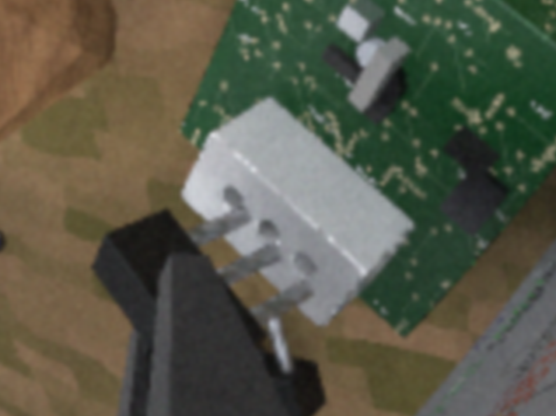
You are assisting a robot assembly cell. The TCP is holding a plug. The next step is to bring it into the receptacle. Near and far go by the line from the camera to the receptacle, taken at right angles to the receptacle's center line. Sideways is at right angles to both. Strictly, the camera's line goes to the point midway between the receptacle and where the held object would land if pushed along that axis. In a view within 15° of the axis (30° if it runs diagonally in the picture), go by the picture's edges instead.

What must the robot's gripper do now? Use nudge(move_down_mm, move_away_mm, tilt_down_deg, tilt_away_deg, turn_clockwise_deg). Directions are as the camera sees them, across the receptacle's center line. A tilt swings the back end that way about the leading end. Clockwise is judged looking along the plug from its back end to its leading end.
nudge(-3.2, 0.7, 9, -2, 1)
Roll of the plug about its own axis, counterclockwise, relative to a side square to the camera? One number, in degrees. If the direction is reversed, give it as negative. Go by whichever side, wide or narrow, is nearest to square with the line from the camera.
20
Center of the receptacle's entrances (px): [266, 232]
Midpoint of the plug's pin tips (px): [275, 251]
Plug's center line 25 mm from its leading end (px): [149, 314]
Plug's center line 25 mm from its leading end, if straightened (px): [166, 335]
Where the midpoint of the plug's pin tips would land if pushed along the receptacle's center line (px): [281, 246]
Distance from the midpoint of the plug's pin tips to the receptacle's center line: 3.3 mm
